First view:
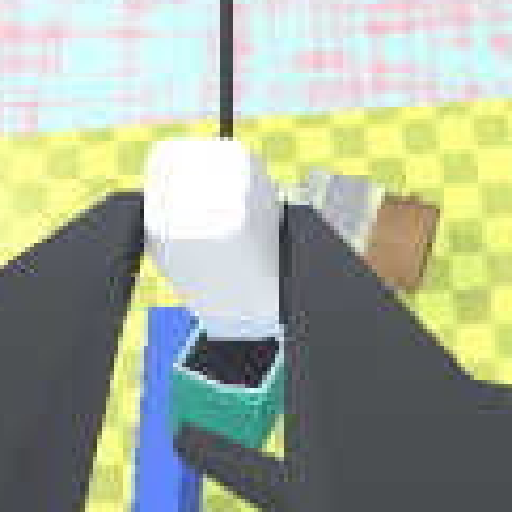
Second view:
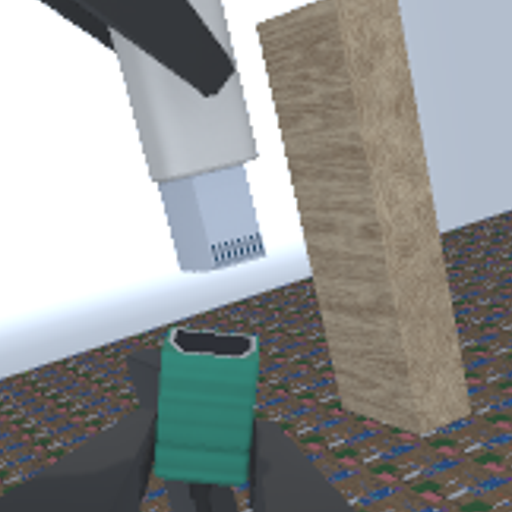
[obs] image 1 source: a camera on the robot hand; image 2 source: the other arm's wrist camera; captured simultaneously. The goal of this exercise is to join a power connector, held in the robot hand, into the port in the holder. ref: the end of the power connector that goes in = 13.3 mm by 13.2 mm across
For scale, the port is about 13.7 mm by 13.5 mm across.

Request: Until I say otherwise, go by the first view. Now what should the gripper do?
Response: Tilt the power connector's back end 11° right and 17° to the far side, pivoting on its leading end. Roll it 22° clockwise, as seen from its back end. Move the power connector 2.3 mm left and 0.6 mm to the near side. Then guide it straight in.
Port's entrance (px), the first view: (235, 351)
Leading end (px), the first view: (254, 300)
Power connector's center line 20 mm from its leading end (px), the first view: (233, 259)
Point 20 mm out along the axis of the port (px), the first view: (241, 284)
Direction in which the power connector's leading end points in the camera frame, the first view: [0.07, 0.31, 0.95]
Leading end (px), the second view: (228, 262)
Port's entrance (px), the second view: (212, 343)
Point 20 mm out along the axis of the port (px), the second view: (222, 230)
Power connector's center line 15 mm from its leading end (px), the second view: (205, 173)
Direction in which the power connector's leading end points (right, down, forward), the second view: [0.22, 0.93, 0.30]
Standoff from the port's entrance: 14.9 mm
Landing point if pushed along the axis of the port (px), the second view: (220, 347)
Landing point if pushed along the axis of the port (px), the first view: (249, 349)
